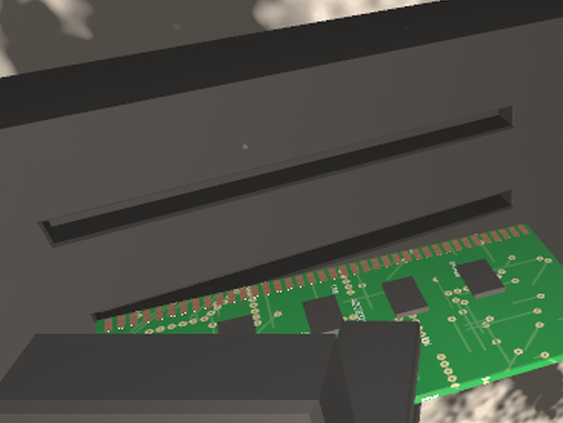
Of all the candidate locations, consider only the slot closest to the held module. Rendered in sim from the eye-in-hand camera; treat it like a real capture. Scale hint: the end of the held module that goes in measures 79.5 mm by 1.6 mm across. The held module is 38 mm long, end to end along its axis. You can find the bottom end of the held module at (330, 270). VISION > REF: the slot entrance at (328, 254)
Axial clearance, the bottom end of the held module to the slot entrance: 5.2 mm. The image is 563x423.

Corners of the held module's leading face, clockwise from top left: (107, 317), (517, 224), (517, 231), (111, 324)
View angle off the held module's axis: 33.9°
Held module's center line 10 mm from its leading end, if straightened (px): (348, 300)
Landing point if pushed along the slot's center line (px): (321, 256)

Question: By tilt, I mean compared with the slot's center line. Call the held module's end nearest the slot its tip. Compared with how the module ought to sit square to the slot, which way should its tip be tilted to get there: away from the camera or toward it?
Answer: Toward it
